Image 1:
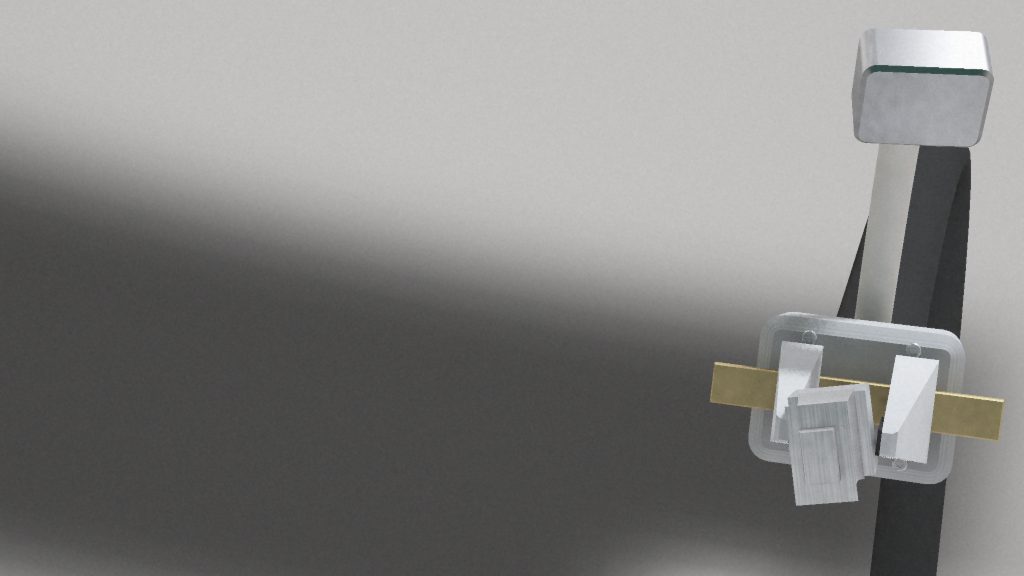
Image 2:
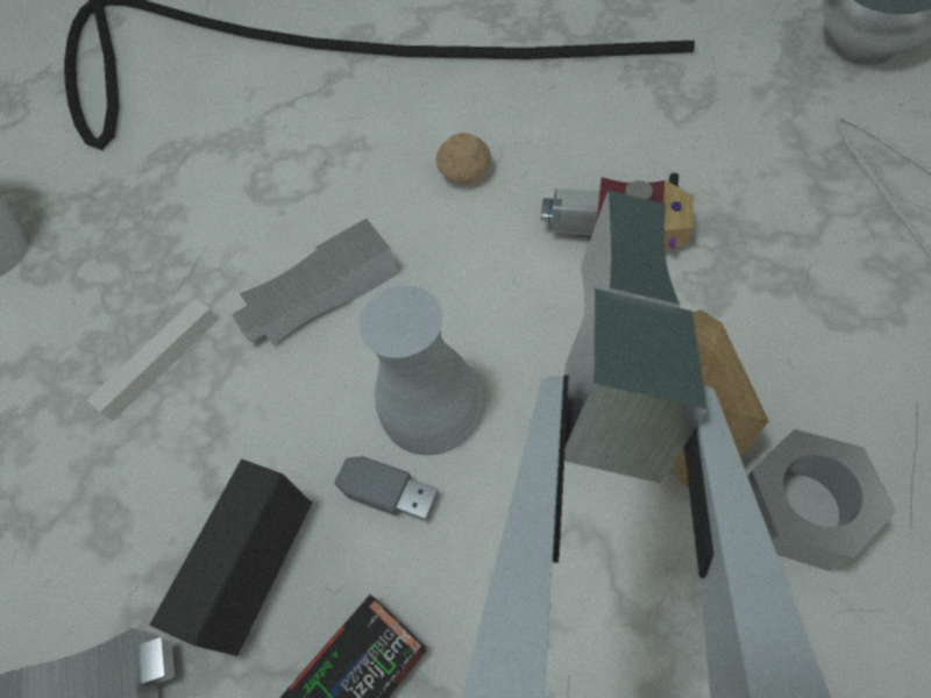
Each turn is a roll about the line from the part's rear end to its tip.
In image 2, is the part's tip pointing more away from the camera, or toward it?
Away
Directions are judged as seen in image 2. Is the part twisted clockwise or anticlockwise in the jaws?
Clockwise
